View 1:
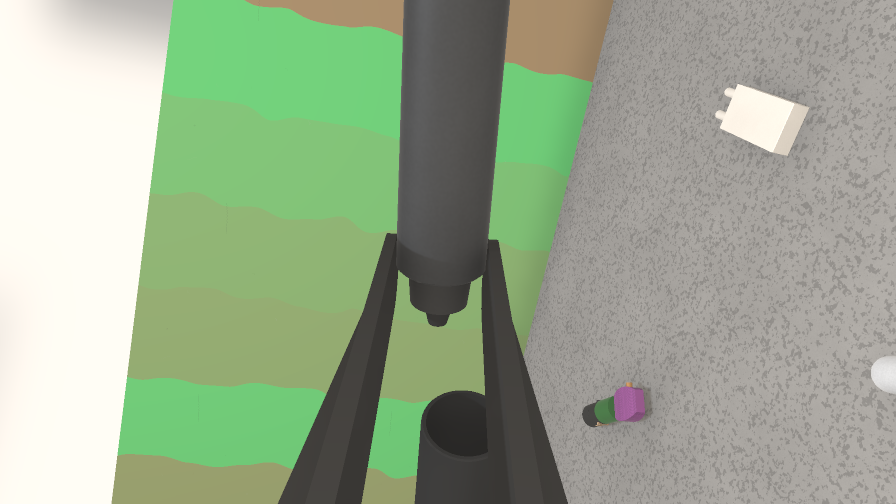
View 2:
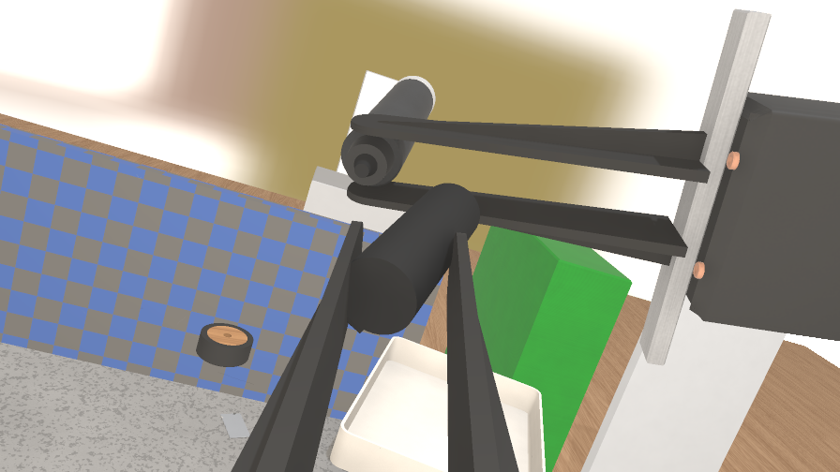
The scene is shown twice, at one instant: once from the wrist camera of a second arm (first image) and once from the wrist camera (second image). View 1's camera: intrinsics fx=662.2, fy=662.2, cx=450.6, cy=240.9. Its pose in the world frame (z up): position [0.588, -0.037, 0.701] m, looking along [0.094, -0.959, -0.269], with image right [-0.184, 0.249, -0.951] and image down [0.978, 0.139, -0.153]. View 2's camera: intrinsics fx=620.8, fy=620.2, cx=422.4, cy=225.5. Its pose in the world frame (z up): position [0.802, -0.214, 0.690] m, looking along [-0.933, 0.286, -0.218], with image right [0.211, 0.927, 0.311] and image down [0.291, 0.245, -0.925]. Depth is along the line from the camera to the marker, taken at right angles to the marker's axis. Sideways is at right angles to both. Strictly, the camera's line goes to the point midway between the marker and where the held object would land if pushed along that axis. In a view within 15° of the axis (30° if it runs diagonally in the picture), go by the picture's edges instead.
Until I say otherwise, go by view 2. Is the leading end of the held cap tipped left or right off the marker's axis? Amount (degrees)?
11° right
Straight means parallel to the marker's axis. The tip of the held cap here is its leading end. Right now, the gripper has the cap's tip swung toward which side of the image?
Right
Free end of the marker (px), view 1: [437, 321]
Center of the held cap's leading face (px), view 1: [465, 423]
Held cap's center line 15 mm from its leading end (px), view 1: [458, 469]
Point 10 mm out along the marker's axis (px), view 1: [435, 357]
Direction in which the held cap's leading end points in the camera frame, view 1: [0.08, -0.81, -0.58]
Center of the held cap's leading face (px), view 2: [450, 212]
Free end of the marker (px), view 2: [361, 170]
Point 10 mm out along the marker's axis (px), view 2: [354, 181]
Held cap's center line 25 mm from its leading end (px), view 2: [423, 242]
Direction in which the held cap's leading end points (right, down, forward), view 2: [0.31, -0.33, 0.89]
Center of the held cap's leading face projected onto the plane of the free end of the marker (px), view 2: [452, 204]
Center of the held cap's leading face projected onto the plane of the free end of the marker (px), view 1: [467, 398]
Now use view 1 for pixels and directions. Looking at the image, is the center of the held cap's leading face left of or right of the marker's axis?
Right
